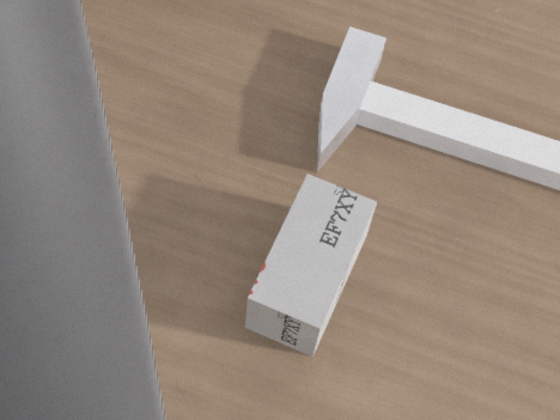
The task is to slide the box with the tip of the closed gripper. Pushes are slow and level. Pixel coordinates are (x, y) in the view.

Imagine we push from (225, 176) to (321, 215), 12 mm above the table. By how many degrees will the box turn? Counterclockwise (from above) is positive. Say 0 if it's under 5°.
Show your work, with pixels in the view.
In the view, it goes mostly right.
The center of mass is at (310, 265). Projected to the push's height, it's at (308, 271).
The push's line passes above the center of mass.
Pushing right, above the center of mass, turns it clockwise.
Answer: -27
